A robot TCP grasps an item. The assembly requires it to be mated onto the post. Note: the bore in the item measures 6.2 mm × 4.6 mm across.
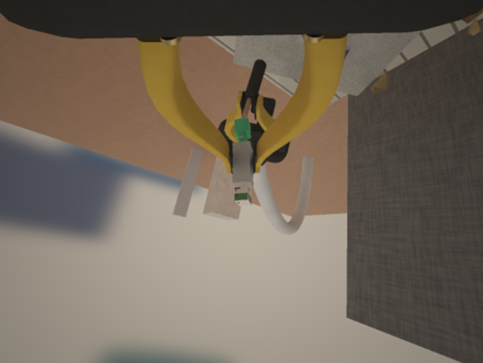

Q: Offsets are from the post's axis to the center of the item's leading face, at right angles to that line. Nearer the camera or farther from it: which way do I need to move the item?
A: Farther from it.
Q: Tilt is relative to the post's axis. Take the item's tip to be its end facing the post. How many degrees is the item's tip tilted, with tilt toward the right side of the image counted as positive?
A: -15°
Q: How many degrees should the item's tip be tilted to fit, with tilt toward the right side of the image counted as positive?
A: 15°
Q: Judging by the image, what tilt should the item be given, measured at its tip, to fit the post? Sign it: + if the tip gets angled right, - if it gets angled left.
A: 15°
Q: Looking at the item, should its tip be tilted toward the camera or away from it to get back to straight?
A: toward
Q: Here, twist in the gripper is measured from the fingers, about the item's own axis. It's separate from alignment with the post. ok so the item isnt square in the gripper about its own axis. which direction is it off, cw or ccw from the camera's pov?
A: ccw
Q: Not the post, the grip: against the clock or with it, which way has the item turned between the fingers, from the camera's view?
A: against
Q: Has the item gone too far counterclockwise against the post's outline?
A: Yes
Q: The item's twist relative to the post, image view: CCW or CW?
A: CCW
